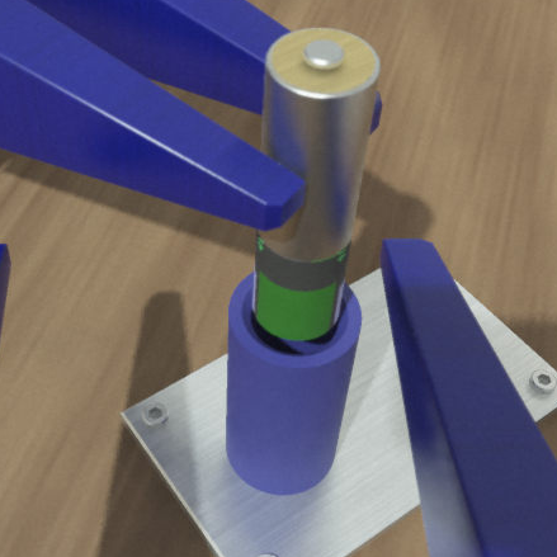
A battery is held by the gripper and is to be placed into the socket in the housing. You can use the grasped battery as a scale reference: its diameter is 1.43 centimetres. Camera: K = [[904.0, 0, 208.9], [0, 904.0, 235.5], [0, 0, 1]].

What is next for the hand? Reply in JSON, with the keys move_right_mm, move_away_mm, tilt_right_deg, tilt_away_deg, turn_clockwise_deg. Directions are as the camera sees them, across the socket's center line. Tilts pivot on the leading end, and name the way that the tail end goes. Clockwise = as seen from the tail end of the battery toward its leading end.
{"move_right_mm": 0.0, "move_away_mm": 0.0, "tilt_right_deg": 0, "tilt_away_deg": 0, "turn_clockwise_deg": 0}
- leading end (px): (295, 306)
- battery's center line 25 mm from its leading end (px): (307, 200)
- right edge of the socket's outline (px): (339, 317)
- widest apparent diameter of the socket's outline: 89 px
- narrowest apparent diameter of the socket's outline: 69 px
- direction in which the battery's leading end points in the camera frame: [0.00, 0.68, 0.74]
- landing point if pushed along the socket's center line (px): (295, 312)
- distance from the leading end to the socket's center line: 0.0 mm
